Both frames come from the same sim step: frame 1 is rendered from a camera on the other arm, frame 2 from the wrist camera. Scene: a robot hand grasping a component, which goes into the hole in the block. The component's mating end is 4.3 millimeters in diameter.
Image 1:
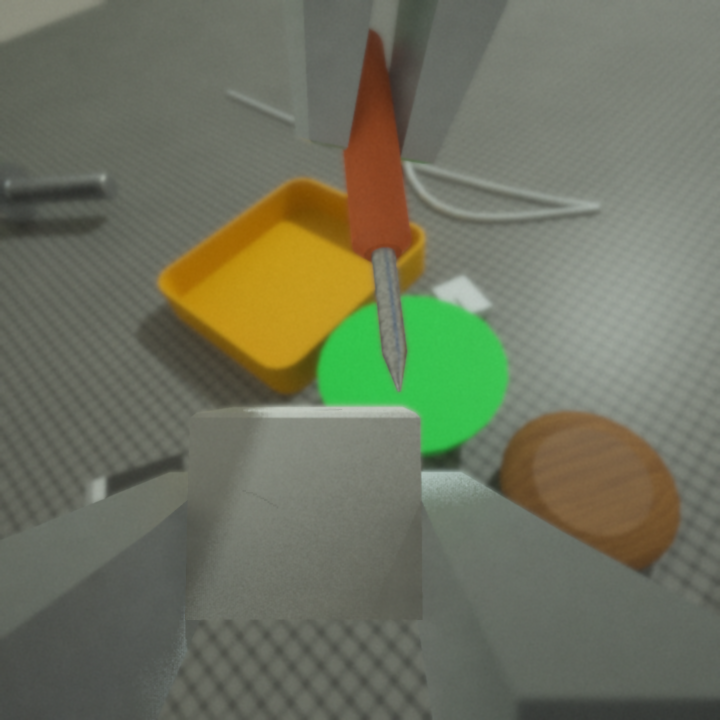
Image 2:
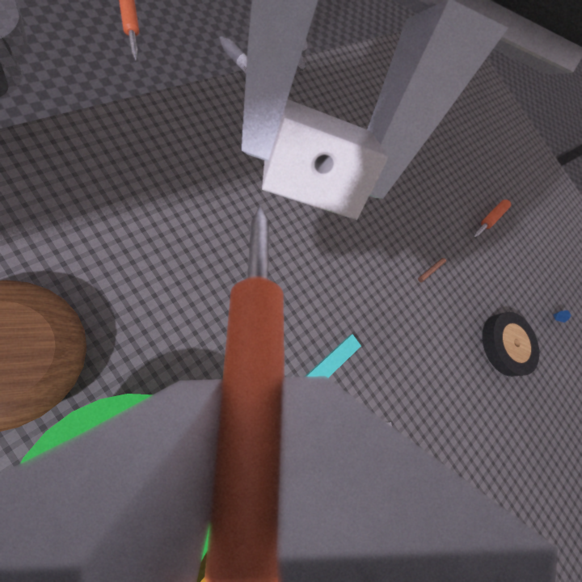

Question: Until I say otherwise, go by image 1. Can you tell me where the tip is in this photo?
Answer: (399, 391)

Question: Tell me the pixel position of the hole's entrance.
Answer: (317, 409)

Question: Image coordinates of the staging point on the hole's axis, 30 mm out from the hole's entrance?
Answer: (319, 177)

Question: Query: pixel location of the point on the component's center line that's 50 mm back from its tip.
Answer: (369, 137)

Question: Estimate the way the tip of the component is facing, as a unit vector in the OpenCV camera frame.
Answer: [0.09, 0.95, -0.31]

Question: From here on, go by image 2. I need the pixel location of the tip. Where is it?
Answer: (260, 206)

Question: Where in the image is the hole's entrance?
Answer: (324, 165)

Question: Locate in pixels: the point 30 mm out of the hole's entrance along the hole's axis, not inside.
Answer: (341, 225)

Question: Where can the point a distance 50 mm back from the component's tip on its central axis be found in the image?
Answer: (252, 408)

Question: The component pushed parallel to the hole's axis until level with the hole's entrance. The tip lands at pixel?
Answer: (260, 202)

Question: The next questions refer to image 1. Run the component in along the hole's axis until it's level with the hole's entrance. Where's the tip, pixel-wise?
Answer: (399, 405)

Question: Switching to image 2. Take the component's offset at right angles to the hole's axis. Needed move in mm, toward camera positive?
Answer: 8 mm

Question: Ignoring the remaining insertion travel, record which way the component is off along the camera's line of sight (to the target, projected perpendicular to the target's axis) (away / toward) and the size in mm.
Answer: Away, 8 mm

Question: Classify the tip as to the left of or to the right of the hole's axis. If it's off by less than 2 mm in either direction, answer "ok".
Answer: left

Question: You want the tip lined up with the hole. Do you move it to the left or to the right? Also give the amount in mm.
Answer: right, 16 mm

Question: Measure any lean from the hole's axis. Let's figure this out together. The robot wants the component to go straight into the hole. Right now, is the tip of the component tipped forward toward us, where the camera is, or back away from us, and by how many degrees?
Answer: Forward toward us, 15.8 degrees.

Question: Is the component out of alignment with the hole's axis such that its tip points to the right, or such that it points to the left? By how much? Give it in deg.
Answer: right, 1.4°

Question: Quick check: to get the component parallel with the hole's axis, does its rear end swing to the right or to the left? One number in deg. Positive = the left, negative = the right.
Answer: -1.4
